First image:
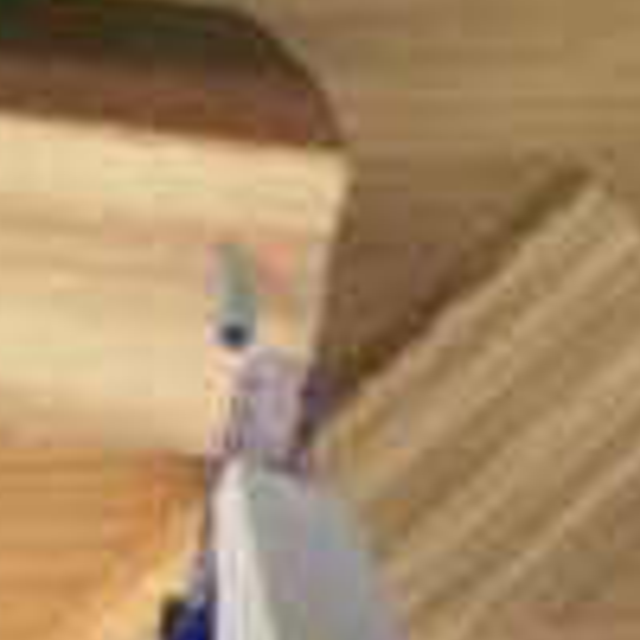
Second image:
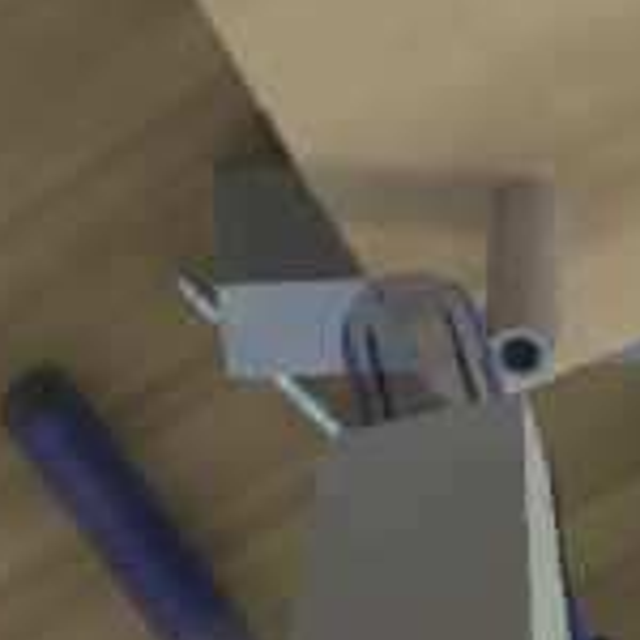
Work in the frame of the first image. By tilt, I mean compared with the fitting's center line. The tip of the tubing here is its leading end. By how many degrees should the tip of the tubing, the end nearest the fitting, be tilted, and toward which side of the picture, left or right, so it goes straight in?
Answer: 12.7° to the left
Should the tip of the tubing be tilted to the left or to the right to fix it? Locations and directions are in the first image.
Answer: The tip should be tilted to the left.
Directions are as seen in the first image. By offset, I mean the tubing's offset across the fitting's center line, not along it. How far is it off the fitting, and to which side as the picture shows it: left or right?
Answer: 3 mm to the right
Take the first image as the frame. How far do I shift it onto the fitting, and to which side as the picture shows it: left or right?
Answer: 3 mm to the left
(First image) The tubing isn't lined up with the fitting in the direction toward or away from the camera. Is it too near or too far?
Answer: Too far
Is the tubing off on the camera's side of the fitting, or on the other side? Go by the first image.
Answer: the other side
